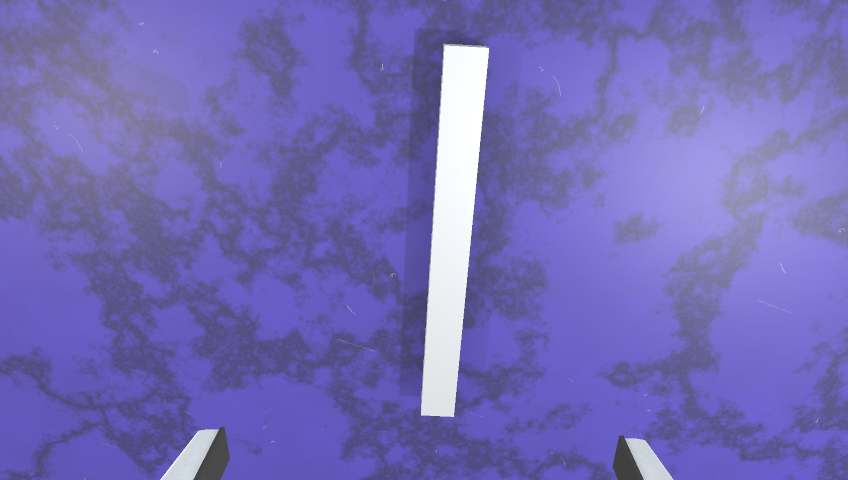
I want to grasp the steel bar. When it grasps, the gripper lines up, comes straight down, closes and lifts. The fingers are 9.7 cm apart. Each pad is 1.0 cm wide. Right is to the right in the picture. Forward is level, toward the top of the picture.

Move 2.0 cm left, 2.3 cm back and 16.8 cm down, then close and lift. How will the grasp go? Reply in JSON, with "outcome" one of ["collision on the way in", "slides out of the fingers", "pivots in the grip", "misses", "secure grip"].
{"outcome": "secure grip"}

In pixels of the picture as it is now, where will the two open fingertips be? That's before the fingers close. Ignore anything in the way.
[304, 250] and [476, 253]

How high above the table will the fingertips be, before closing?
1.2 cm
